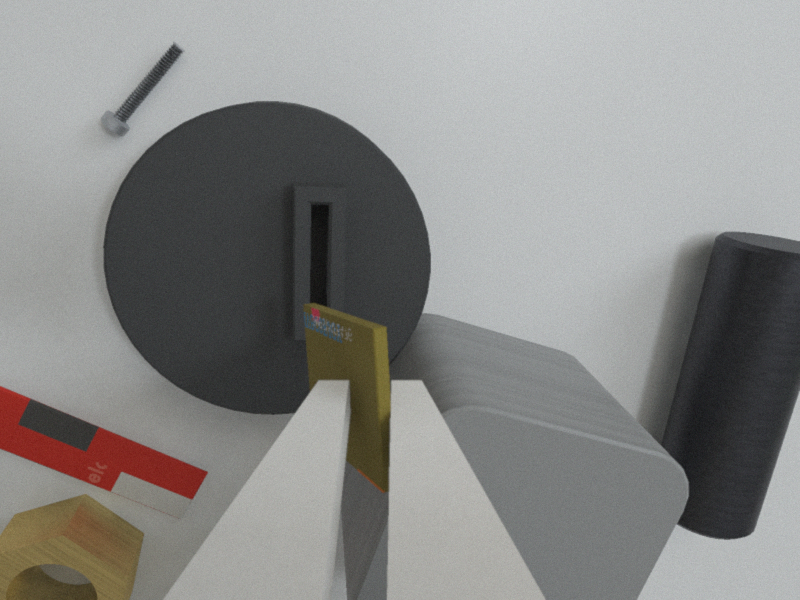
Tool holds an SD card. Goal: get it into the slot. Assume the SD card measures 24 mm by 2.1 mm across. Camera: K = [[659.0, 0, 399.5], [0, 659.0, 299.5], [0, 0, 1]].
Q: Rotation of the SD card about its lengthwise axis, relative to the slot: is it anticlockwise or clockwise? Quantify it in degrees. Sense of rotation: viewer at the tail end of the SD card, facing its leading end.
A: anticlockwise, 3 degrees
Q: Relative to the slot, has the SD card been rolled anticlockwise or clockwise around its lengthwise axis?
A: anticlockwise
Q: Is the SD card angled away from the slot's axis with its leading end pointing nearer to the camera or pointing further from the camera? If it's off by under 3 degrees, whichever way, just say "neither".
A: further
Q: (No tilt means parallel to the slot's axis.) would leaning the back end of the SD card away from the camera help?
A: yes
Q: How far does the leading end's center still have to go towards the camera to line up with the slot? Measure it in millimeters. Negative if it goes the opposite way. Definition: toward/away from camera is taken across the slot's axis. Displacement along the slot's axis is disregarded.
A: 14.6
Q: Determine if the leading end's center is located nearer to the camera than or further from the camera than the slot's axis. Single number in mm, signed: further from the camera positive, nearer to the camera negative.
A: 14.6
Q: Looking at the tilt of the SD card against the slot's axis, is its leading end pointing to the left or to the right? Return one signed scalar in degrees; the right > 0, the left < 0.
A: -19
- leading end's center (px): (313, 367)
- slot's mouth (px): (319, 267)
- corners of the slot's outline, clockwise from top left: (311, 204), (329, 205), (326, 326), (309, 326)
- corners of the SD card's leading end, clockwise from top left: (302, 304), (313, 302), (323, 429), (312, 431)
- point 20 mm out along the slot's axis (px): (320, 297)
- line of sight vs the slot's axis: 15 degrees
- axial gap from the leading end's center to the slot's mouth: 16.8 mm
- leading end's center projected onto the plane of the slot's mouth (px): (313, 335)
